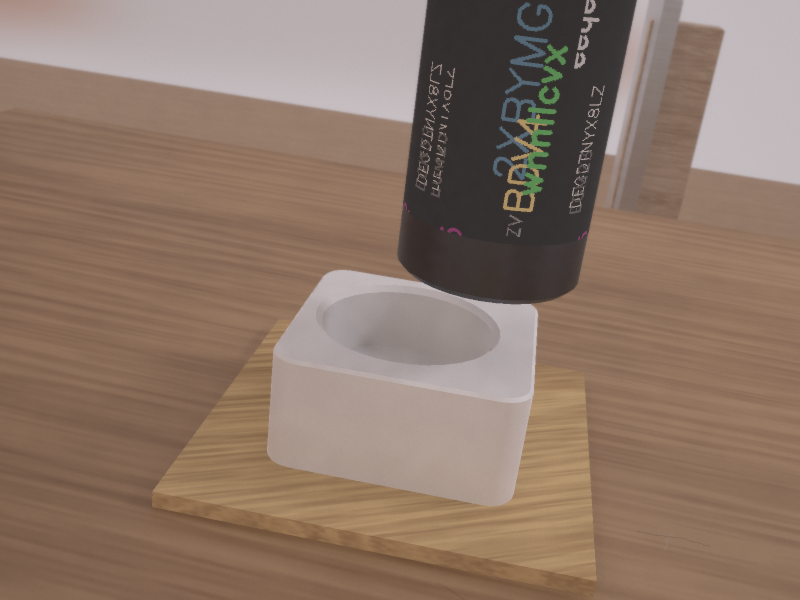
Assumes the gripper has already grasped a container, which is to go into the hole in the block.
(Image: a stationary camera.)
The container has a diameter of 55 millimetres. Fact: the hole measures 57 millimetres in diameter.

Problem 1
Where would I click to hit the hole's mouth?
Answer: (408, 321)
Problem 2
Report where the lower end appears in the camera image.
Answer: (486, 269)
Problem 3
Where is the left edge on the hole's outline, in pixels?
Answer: (323, 308)
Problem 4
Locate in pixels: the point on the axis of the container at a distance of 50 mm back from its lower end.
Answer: (513, 104)
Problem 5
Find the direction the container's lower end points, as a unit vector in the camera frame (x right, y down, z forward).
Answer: [-0.11, 0.91, 0.39]
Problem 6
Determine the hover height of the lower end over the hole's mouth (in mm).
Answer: 26.6 mm
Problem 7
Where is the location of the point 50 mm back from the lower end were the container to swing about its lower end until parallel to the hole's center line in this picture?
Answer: (513, 104)
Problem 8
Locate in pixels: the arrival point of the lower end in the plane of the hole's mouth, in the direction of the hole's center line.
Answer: (473, 348)
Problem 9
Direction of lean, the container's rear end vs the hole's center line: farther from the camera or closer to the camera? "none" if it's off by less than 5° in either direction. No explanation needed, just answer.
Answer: none
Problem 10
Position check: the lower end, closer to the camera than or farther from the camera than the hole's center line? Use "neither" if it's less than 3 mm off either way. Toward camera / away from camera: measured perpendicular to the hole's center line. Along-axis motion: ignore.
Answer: closer
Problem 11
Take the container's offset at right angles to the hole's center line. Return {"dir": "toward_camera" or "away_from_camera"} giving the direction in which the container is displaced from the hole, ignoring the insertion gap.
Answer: {"dir": "toward_camera"}
